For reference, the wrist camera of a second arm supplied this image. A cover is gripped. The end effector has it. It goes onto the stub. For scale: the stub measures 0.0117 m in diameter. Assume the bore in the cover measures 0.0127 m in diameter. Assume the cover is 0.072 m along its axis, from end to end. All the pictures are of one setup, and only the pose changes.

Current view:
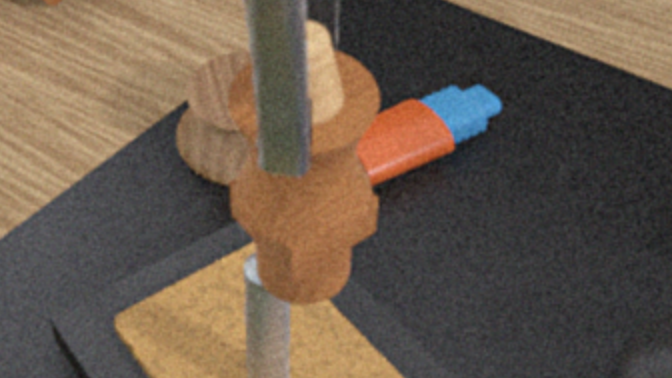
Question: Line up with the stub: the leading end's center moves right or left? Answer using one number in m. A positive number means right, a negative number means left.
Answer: -0.0084

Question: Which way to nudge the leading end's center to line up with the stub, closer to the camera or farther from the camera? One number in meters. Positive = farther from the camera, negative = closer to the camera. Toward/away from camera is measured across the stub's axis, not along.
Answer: 0.0071
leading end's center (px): [302, 265]
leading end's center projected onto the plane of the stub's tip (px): [301, 285]
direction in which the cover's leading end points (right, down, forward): [0.08, 0.68, 0.73]

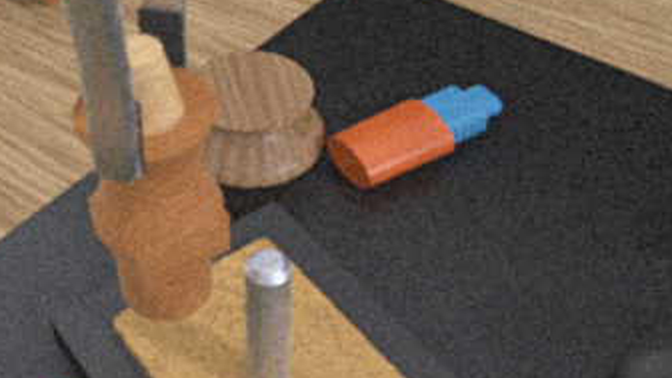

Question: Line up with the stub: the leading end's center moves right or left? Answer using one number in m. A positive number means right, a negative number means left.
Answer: 0.0248

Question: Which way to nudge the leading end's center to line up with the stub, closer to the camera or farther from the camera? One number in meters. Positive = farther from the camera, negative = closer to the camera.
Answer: 0.0072
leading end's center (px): [167, 284]
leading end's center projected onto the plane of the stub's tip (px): [167, 289]
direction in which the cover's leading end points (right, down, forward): [0.06, 0.73, 0.69]

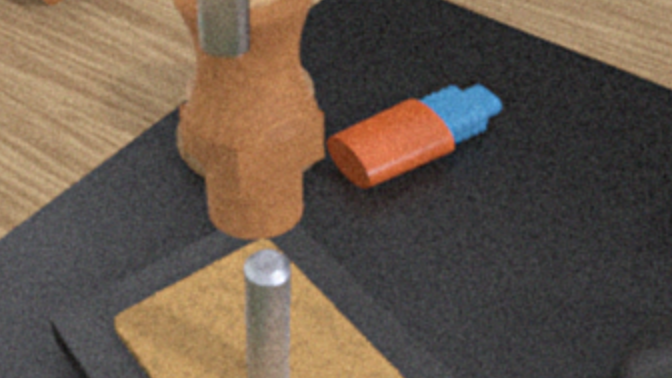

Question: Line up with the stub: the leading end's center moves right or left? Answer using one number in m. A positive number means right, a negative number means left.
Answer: 0.0028

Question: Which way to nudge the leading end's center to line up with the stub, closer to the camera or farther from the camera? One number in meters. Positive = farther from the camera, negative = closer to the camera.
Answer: -0.0011
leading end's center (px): [255, 209]
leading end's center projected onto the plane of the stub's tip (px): [256, 258]
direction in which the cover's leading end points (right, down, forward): [0.08, 0.83, 0.55]

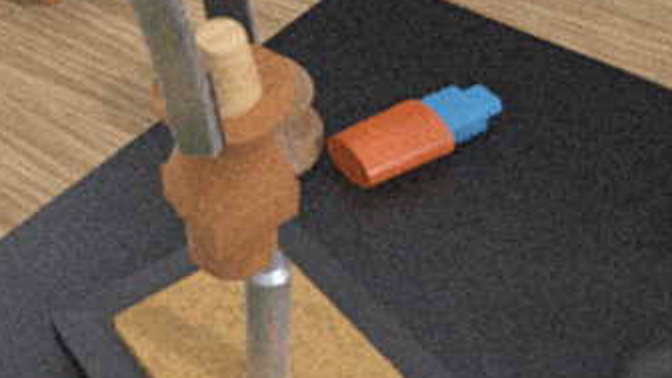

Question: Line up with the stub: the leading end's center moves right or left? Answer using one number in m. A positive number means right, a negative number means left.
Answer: 0.0086

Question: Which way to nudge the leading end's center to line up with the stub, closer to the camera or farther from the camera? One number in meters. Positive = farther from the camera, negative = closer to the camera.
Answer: -0.0045
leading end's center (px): [232, 243]
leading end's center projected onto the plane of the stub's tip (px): [233, 248]
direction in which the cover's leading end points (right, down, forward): [0.06, 0.65, 0.76]

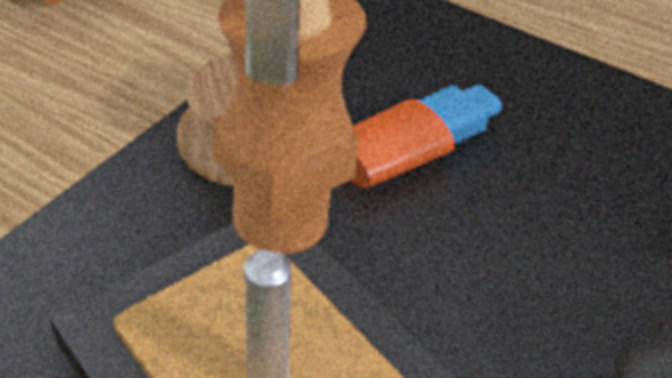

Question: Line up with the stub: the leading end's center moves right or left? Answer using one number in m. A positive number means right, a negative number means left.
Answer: -0.0029

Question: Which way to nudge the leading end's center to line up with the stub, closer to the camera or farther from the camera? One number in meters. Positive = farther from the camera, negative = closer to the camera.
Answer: 0.0005
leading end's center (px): [279, 219]
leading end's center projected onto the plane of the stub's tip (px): [279, 263]
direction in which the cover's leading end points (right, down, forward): [0.01, 0.77, 0.64]

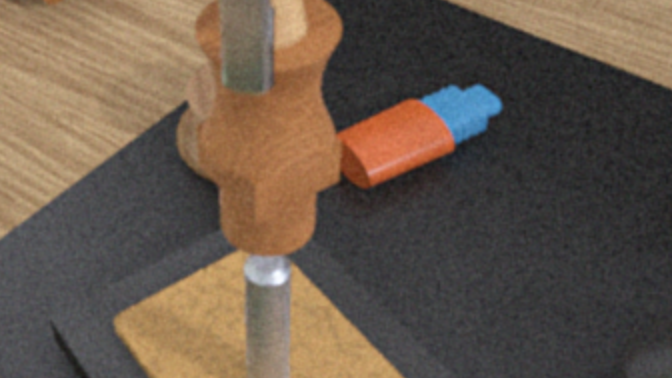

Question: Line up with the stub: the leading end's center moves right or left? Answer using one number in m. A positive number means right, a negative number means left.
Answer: 0.0000

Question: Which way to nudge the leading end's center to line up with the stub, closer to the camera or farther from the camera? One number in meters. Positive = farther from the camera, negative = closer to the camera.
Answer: 0.0000
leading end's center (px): [267, 222]
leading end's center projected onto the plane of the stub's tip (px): [267, 261]
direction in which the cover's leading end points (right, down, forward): [0.05, 0.75, 0.66]

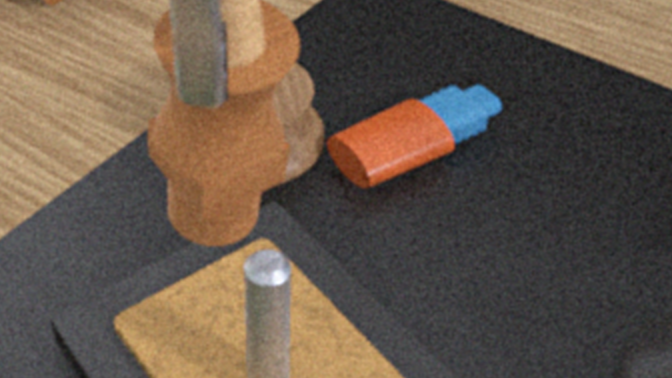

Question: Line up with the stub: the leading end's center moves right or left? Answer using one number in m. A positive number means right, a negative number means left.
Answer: 0.0132

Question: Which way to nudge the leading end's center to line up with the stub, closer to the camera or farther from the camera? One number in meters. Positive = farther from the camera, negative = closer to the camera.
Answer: -0.0060
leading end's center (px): [212, 209]
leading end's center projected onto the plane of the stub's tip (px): [214, 244]
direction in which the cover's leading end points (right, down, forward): [-0.04, 0.66, 0.75]

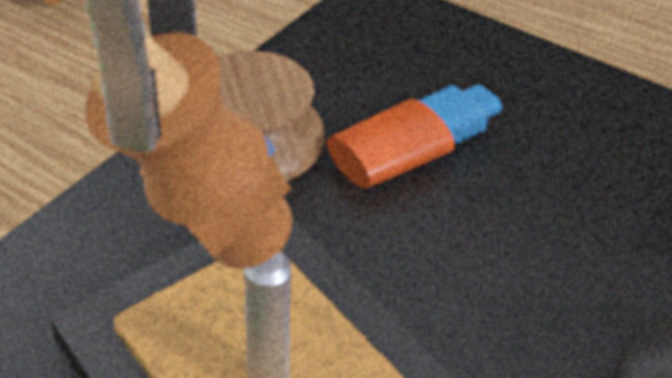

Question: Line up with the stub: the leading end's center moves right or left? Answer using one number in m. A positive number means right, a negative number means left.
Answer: 0.0047

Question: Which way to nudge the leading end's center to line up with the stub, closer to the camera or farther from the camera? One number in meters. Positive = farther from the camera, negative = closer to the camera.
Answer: -0.0011
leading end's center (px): [248, 228]
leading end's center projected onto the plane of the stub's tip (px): [248, 258]
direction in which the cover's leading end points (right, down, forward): [0.38, 0.55, 0.74]
